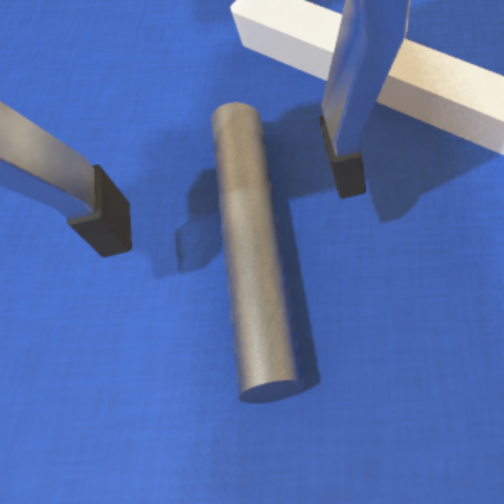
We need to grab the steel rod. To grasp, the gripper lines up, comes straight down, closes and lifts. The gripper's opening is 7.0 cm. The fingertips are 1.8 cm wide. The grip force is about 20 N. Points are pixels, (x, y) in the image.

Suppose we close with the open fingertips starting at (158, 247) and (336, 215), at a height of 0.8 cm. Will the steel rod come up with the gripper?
Yes
